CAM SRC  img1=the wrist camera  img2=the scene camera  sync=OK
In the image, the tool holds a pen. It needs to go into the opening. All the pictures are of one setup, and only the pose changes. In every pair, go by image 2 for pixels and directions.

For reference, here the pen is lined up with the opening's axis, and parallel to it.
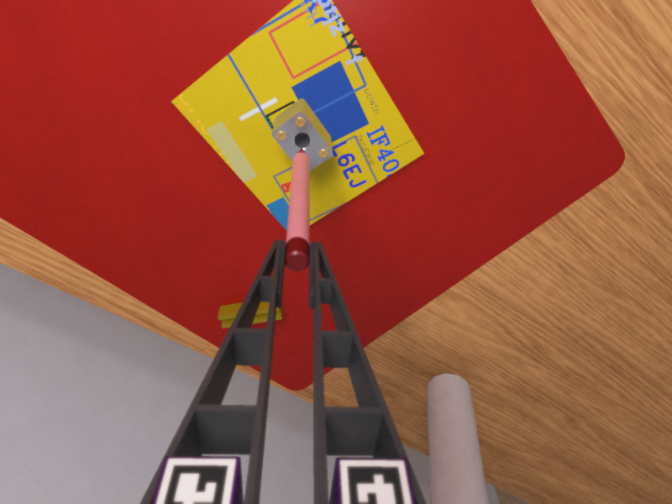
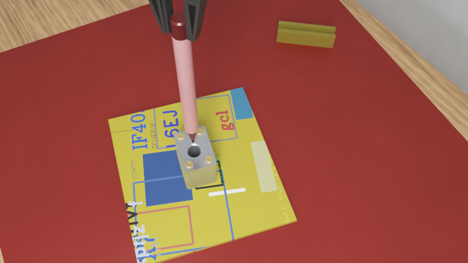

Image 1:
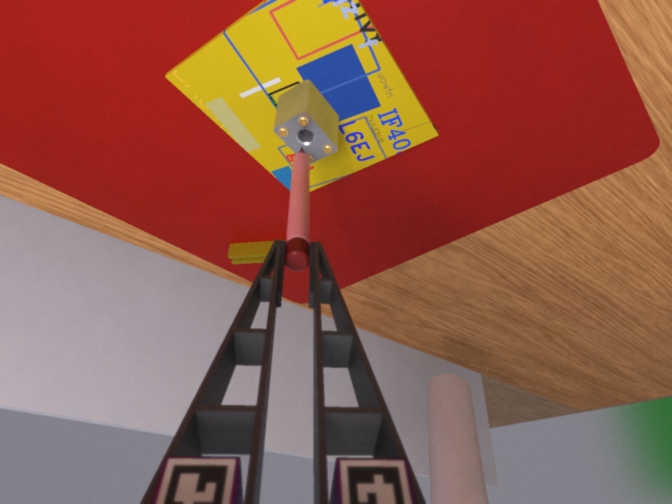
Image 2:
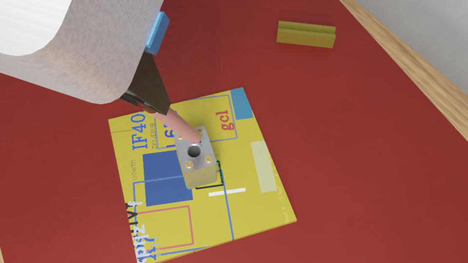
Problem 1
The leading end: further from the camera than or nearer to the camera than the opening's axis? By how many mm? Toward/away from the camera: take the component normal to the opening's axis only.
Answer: further, 7 mm
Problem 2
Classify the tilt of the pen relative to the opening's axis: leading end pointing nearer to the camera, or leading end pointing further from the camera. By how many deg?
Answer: further, 19°
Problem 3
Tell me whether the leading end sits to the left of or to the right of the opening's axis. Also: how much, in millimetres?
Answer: right, 6 mm
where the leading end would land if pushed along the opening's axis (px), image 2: [200, 143]
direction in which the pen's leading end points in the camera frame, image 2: [0.16, 0.19, 0.97]

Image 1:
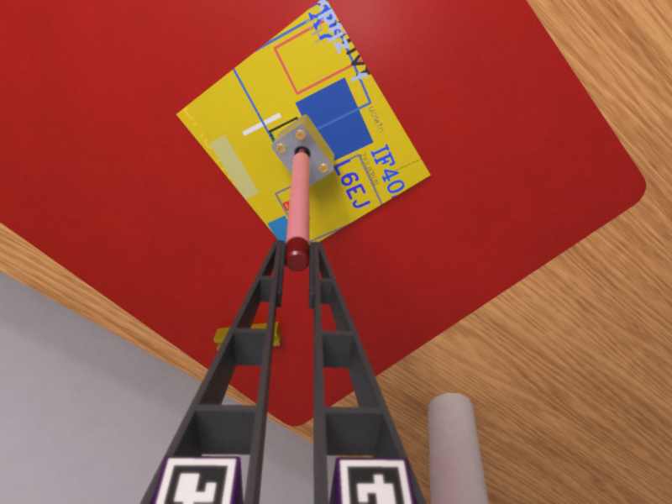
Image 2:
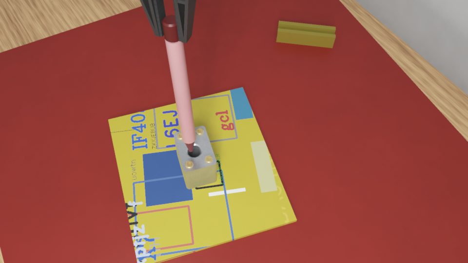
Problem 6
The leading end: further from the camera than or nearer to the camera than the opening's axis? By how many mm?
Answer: nearer, 5 mm
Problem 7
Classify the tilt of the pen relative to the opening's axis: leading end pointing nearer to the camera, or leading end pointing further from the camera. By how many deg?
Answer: nearer, 7°
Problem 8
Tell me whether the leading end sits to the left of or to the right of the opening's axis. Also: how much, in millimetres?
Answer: left, 2 mm
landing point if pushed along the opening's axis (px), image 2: [191, 156]
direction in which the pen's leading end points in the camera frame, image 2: [0.02, 0.62, 0.79]

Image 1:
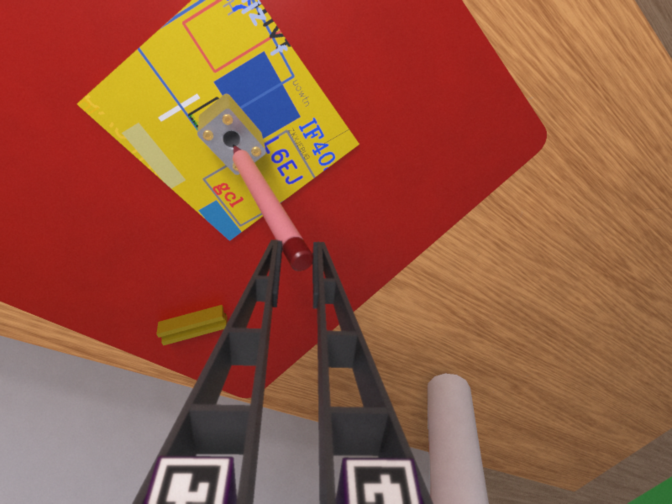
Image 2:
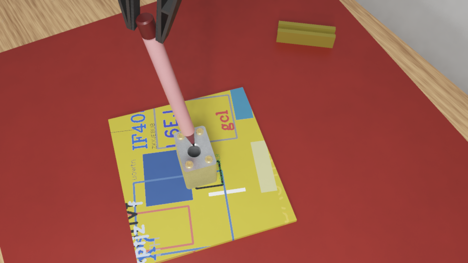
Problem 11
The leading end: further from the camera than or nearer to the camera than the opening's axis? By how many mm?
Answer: further, 3 mm
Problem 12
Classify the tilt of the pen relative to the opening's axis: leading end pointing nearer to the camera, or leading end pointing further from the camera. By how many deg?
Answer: nearer, 6°
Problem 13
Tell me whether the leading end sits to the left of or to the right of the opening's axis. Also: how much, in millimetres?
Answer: 0 mm
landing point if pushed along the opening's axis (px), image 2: [194, 147]
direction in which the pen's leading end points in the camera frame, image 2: [0.15, 0.58, 0.80]

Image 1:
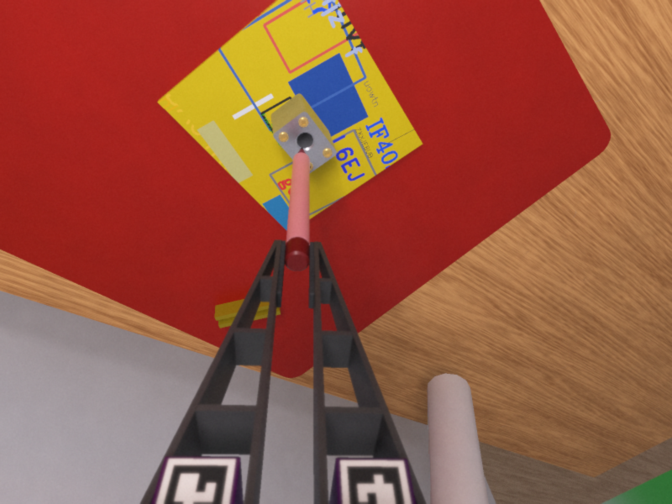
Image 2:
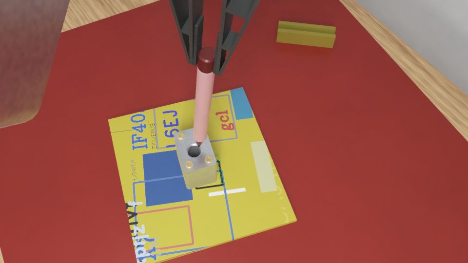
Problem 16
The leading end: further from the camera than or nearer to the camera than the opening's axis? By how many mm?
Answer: further, 3 mm
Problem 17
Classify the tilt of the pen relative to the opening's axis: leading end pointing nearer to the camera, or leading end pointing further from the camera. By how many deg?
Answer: further, 7°
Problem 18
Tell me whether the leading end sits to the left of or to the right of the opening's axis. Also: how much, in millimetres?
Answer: right, 4 mm
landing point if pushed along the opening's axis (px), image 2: [198, 146]
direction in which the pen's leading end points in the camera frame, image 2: [-0.11, 0.41, 0.91]
